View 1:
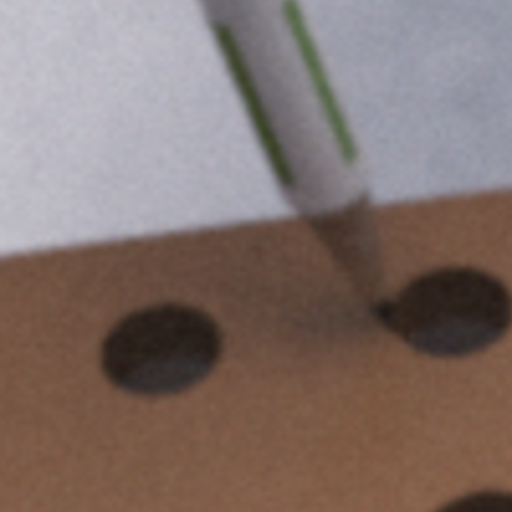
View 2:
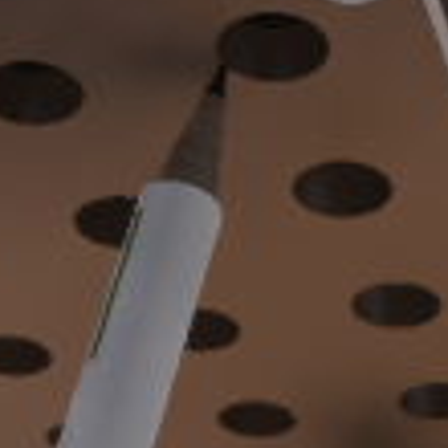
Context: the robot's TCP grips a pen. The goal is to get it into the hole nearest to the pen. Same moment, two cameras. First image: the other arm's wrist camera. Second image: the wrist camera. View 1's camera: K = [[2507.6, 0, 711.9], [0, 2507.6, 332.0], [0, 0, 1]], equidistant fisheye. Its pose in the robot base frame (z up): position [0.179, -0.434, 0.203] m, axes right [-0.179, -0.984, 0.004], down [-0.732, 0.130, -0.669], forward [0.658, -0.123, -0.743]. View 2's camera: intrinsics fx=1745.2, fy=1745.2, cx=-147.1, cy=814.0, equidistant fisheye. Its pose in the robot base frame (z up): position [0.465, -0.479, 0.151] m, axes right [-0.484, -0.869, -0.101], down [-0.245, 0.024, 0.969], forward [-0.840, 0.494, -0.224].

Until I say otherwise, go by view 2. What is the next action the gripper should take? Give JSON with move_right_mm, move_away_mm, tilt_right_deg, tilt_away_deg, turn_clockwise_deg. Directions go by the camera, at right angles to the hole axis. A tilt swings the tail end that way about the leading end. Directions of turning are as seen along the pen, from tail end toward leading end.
{"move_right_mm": 4.9, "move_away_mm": -3.2, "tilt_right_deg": 13, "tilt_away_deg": 2, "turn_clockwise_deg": 0}
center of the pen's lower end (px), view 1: (391, 330)
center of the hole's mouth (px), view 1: (452, 311)
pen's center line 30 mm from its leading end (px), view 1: (281, 73)
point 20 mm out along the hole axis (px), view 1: (435, 149)
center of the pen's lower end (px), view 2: (223, 68)
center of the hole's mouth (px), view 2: (272, 48)
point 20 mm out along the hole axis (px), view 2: (275, 211)
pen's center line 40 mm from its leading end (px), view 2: (121, 396)
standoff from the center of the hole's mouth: 0 mm
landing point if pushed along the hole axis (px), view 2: (223, 66)
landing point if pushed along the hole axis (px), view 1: (391, 332)
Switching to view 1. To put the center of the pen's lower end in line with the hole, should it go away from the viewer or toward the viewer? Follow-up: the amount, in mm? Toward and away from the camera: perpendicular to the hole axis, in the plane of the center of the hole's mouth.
away, 2 mm
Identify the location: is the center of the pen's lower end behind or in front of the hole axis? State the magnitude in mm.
in front, 2 mm
